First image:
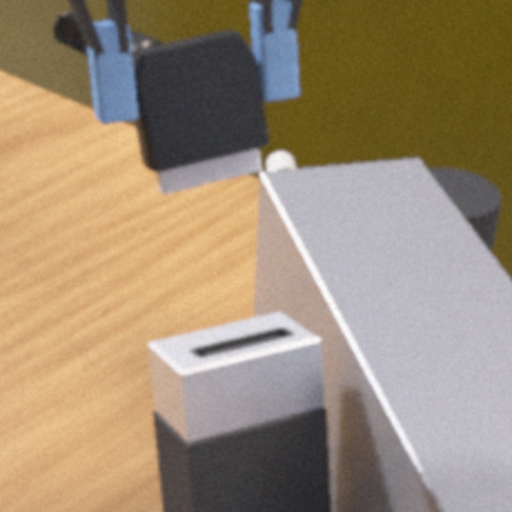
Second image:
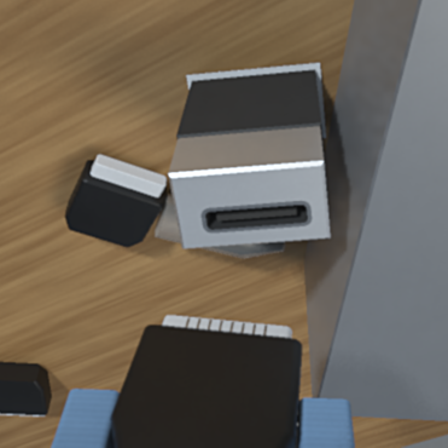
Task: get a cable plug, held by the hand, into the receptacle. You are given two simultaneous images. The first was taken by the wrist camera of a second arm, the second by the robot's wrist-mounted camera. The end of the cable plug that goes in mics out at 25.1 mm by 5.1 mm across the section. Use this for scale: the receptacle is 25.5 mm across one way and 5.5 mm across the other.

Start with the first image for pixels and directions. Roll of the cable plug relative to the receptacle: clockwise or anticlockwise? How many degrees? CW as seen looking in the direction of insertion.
7° clockwise
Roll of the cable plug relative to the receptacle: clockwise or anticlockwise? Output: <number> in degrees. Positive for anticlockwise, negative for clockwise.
-7
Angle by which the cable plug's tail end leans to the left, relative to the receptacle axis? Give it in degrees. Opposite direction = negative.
5
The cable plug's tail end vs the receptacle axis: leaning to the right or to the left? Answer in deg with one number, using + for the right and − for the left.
-5
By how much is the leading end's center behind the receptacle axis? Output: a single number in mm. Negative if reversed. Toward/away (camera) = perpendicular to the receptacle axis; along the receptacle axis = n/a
1.0
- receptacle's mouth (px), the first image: [242, 342]
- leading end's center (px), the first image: [210, 180]
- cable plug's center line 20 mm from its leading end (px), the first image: [196, 99]
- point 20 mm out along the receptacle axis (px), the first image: [236, 267]
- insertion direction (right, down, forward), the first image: [0.08, 0.92, 0.38]
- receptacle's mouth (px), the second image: [256, 217]
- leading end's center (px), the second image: [227, 330]
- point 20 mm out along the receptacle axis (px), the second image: [253, 268]
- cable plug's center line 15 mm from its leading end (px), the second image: [214, 388]
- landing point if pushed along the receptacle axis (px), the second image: [239, 208]
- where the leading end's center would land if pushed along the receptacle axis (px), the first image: [223, 342]
